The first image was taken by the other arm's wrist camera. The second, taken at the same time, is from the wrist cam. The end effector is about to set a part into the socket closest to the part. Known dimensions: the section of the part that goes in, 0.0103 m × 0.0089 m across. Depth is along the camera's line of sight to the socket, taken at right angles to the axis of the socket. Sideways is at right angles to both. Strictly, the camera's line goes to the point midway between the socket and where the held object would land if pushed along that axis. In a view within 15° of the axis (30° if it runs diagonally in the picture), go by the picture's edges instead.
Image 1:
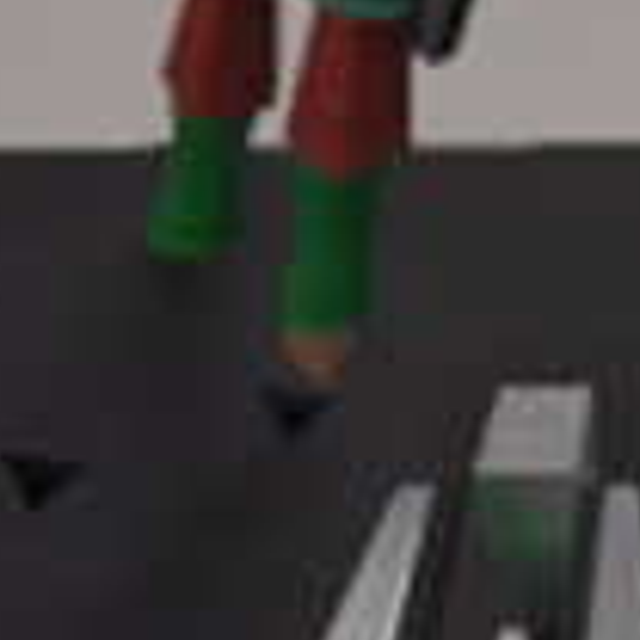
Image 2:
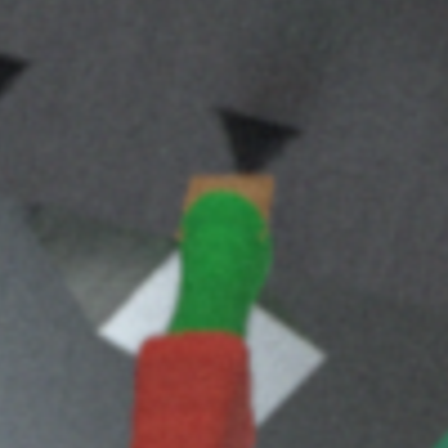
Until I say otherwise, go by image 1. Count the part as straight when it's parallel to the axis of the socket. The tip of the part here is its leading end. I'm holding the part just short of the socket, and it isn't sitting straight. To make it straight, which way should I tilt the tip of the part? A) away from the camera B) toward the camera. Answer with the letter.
A

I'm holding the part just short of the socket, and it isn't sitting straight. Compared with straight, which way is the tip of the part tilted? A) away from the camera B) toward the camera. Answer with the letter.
B

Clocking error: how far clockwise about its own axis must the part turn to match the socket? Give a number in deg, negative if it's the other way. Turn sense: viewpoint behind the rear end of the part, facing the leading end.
14.6

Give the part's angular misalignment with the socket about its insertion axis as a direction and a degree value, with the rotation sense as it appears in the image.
anticlockwise 14.6 deg

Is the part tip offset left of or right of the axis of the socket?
Right

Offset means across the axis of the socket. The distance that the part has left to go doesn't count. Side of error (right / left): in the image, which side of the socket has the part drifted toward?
Right

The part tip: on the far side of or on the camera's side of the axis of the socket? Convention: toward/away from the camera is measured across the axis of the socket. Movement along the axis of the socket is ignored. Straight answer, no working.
Far side

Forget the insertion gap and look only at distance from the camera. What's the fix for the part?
Move it toward the camera.

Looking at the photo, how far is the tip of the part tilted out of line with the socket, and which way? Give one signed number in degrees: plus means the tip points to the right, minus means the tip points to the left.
5.2°

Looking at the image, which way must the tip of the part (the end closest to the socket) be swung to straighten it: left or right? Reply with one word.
left
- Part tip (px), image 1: (320, 362)
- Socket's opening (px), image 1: (294, 408)
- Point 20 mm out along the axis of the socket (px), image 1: (315, 329)
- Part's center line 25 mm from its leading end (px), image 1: (334, 246)
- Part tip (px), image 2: (234, 196)
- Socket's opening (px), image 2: (253, 141)
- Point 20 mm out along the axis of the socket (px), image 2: (225, 214)
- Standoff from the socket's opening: 11.0 mm
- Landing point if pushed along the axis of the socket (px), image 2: (249, 157)
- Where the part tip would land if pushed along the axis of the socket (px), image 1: (308, 405)
